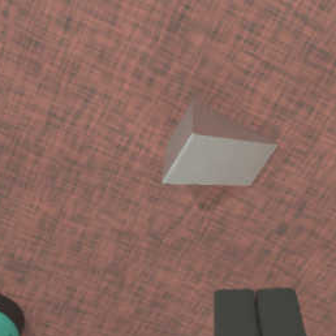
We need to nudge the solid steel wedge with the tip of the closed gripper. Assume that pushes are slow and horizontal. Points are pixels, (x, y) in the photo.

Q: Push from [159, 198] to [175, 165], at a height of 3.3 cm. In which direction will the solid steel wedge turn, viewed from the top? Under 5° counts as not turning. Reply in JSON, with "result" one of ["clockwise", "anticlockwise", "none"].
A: {"result": "clockwise"}
